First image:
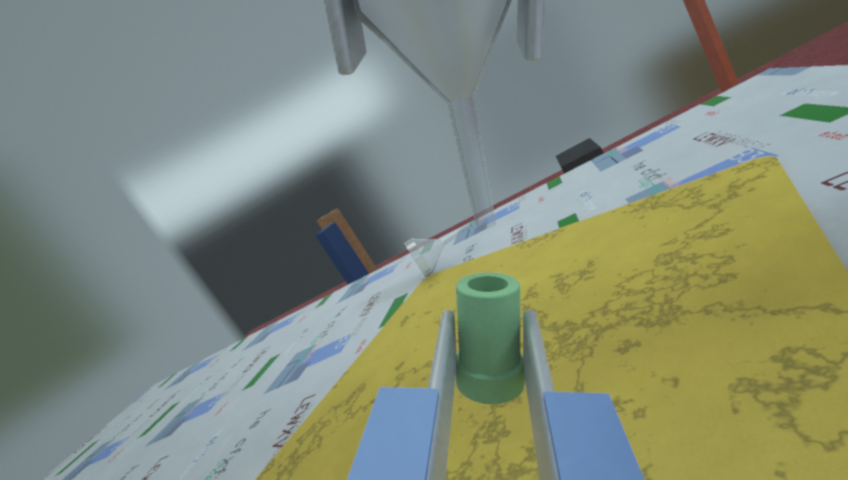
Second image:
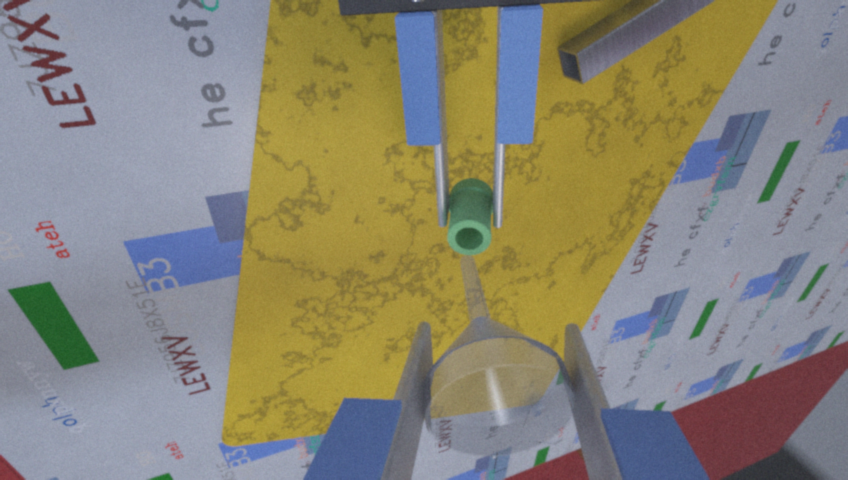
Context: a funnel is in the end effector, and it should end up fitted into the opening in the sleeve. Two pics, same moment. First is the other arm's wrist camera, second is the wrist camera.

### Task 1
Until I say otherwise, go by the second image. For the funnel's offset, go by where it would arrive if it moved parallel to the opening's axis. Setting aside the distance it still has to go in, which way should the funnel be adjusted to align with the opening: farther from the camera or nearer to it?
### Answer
Farther

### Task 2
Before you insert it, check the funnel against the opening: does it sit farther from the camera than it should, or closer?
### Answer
Closer

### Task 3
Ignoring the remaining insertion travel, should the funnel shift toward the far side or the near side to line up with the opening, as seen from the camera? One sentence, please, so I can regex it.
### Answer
It should shift toward the far side.

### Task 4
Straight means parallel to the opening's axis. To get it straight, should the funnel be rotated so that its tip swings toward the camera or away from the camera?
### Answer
Toward the camera

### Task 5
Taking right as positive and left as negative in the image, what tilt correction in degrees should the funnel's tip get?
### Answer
10°

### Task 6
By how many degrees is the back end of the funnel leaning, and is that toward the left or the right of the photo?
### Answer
10°, toward the right.

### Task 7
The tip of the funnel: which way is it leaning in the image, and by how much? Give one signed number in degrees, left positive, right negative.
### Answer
10°
